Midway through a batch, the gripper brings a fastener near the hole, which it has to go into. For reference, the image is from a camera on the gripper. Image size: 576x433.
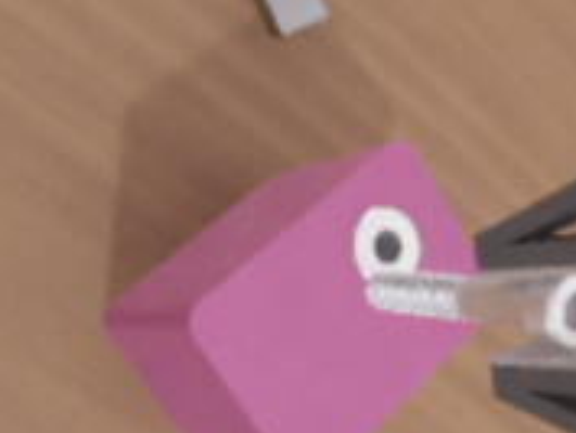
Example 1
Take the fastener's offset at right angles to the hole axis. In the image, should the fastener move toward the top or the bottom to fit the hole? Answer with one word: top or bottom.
top
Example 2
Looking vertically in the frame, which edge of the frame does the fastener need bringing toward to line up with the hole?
The top edge
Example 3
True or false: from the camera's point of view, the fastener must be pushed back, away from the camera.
True
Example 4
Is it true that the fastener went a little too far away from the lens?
No
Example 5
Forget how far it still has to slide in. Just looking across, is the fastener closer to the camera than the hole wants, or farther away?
closer
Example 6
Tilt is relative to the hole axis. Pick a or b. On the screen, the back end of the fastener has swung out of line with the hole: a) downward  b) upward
a
